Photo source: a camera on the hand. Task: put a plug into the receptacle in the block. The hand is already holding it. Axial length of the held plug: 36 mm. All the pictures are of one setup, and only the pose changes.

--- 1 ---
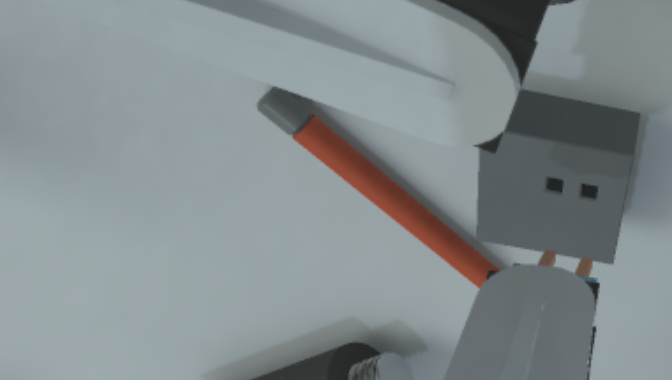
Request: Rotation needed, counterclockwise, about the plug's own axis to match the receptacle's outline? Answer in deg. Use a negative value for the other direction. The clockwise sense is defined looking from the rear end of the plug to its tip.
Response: -4
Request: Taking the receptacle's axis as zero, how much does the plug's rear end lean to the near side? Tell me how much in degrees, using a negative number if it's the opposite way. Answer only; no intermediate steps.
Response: 8
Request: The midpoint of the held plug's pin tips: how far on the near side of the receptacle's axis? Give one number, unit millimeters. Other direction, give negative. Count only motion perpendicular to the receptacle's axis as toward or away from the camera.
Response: -0.2
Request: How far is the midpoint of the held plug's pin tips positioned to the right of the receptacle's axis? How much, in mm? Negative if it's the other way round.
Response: 2.6
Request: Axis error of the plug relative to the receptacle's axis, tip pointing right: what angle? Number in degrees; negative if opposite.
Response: 7
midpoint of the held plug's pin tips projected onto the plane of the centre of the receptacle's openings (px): (583, 192)

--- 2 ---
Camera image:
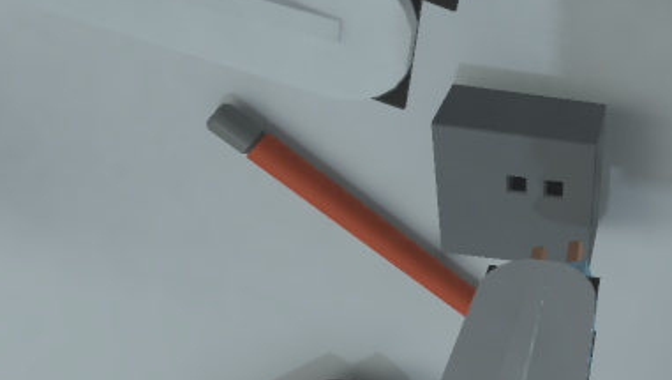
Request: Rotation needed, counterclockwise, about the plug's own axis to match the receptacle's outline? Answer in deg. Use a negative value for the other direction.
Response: -18
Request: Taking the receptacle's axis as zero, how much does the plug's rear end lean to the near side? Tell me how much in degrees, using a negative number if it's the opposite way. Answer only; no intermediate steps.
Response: 0
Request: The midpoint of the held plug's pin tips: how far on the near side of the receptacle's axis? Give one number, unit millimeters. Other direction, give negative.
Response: -5.0
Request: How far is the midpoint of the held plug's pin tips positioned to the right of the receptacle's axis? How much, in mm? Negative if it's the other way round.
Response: 7.9
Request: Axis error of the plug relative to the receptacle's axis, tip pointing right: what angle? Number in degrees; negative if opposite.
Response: -2
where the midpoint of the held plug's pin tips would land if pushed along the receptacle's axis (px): (565, 216)

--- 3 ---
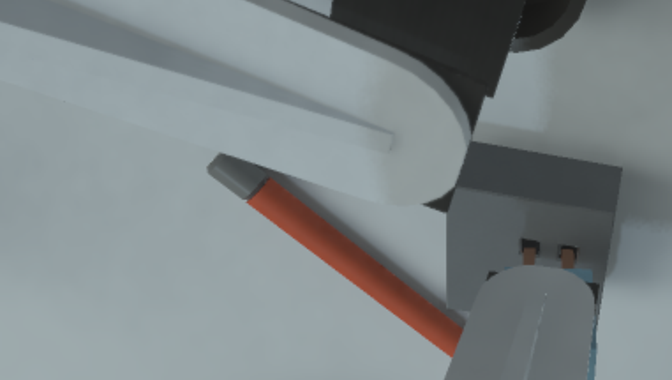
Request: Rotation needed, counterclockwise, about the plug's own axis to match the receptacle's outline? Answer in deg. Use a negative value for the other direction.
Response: -3
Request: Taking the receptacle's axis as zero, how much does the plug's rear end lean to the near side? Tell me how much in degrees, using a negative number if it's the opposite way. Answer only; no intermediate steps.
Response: 5
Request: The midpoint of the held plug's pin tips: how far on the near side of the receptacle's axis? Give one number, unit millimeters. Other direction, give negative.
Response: 0.1
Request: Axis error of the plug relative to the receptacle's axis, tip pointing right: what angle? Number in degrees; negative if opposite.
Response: -8
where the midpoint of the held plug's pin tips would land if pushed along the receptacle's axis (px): (549, 250)

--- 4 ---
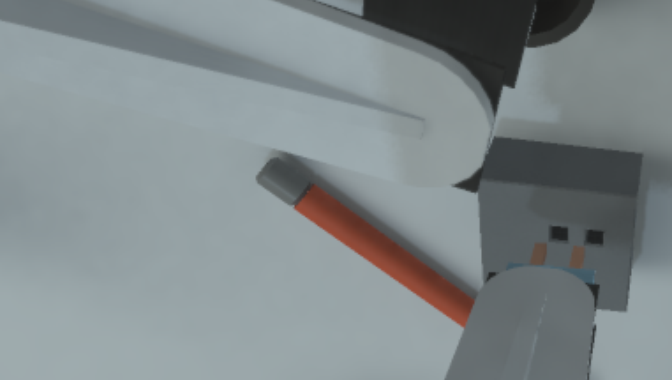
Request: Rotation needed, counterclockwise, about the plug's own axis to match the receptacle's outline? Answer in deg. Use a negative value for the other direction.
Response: -1
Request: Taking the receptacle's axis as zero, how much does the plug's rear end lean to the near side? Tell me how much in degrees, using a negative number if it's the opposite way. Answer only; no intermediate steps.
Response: 0
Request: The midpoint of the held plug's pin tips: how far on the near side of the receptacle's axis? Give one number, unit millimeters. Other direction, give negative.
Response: 3.5
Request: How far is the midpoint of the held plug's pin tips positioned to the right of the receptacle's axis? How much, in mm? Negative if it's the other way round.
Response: -2.9
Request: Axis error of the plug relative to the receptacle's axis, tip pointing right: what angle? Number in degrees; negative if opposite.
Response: 0
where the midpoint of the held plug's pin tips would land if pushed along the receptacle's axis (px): (566, 221)

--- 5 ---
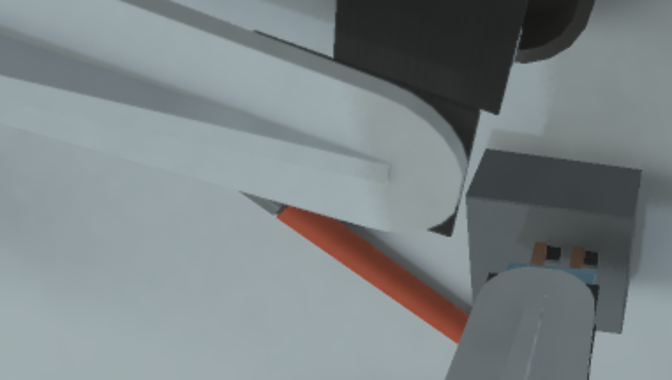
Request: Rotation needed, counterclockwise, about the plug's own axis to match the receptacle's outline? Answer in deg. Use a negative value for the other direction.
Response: -1
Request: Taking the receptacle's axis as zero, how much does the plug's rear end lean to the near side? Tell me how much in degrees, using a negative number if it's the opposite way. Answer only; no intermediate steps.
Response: 2
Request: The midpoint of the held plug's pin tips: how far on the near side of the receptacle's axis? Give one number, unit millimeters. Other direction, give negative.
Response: 1.7
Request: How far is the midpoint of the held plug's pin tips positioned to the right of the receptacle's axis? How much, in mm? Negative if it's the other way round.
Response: -2.5
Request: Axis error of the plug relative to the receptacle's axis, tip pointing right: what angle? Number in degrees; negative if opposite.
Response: -1
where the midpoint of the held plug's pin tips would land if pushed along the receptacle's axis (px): (560, 248)
